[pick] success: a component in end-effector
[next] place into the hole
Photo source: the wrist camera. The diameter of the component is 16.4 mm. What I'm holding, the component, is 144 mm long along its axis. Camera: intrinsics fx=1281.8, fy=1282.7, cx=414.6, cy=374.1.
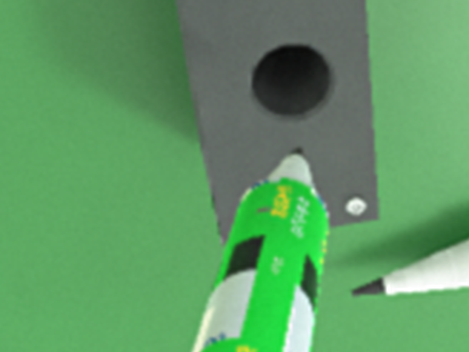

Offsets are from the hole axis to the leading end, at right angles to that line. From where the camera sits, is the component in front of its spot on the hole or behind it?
behind

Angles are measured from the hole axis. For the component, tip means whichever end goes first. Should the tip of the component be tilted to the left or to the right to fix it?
The tip should be tilted to the left.

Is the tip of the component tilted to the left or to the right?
The tip is tilted to the right.

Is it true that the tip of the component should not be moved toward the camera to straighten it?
No

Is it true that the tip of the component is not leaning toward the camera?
Yes

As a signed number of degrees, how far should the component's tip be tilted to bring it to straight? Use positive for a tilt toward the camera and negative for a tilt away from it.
+16°

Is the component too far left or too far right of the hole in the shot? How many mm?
Left, 3 mm

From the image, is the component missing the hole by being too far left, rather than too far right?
Yes

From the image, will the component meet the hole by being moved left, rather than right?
No
